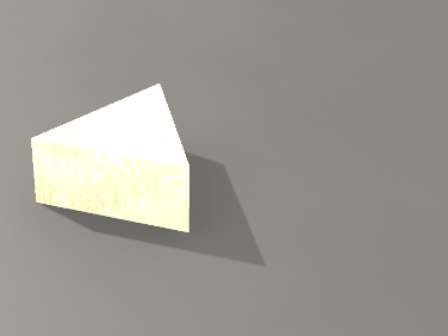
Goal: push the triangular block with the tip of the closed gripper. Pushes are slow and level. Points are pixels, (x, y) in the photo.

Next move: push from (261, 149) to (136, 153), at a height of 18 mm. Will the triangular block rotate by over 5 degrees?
Yes
